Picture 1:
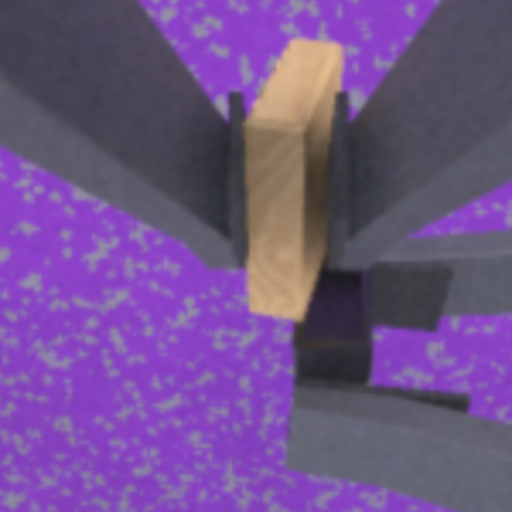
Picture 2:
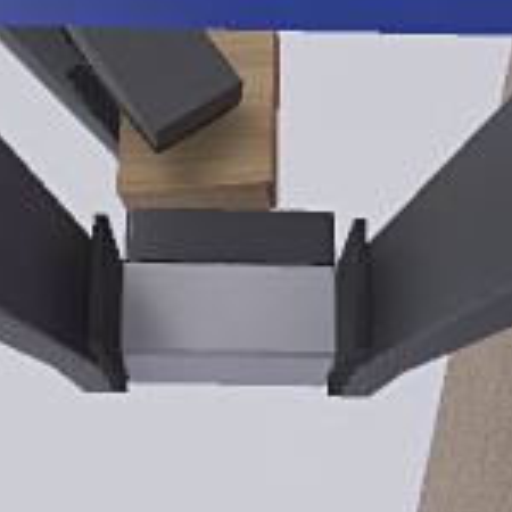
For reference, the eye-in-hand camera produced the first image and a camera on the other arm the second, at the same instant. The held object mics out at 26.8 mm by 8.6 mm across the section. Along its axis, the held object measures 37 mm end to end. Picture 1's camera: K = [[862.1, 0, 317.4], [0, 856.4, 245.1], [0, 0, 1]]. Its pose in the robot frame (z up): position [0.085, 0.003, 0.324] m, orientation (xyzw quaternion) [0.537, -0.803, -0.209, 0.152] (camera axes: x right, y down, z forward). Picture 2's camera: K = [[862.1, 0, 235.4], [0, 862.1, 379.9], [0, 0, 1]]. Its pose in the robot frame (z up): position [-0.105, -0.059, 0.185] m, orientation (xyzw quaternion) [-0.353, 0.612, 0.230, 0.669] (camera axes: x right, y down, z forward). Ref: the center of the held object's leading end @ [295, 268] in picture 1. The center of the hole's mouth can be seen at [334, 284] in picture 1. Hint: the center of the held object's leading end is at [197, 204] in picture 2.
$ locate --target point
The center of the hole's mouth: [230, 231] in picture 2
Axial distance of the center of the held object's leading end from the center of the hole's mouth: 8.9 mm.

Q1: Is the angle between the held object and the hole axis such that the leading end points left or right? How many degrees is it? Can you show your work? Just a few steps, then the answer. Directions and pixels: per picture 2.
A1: Leading end at [197, 204]
10 mm back along its center line: [199, 153]
If it were straight, that would be at [199, 154]
The difference has a component of 0.5 px right
At about 5.7 px/mm, that's 0.5 / 5.7 = 0.1 mm
Its tail end leans asin(0.1 / 10) = 1° that way, so its leading end points left
Answer: 1° left
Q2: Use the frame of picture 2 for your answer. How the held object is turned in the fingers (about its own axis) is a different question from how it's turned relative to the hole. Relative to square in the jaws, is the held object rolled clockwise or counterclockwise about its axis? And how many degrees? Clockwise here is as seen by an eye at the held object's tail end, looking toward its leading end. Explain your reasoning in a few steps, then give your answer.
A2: Across its leading end, its midline runs from [128, 209] to [268, 199]
Square in the fingers, that would run from [124, 200] to [269, 208]
So it's rolled about 14° clockwise
Answer: 14° clockwise
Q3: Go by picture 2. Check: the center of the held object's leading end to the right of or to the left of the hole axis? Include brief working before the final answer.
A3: Leading end at [197, 204], hole at [230, 231]
Gap along the axis ≈ 8.9 mm
Pushed straight in, it lands at [195, 250]
Its miss has a component of 34.0 px left
Scale that way ≈ 6.07 px/mm
Offset = 34.0 / 6.07 = 5.6 mm
Answer: left
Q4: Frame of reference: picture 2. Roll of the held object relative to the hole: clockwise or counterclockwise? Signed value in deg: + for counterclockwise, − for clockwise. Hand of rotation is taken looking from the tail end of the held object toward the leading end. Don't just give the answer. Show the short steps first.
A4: Across its leading end, its midline runs from [128, 209] to [268, 199]
Matched to the hole, that would run from [125, 202] to [269, 206]
So it's rolled about 11° clockwise
Answer: -11
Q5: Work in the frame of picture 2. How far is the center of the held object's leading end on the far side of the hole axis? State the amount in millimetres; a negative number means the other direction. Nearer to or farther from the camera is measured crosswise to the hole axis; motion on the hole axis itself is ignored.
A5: +6.8
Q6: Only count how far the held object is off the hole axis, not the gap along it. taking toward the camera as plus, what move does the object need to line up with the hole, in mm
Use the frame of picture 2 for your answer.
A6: +6.8 mm
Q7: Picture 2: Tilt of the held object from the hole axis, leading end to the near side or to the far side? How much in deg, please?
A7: 2° to the far side
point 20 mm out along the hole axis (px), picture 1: [334, 197]
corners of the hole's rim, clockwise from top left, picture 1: [308, 235], [361, 236], [363, 340], [302, 339]
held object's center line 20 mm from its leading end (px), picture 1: [295, 172]
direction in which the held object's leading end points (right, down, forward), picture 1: [-0.02, 0.78, 0.63]
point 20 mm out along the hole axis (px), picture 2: [232, 127]
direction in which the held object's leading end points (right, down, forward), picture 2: [-0.02, 0.95, -0.30]
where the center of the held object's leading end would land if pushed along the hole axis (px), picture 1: [296, 305]
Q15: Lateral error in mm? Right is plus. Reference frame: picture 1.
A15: -6.9 mm
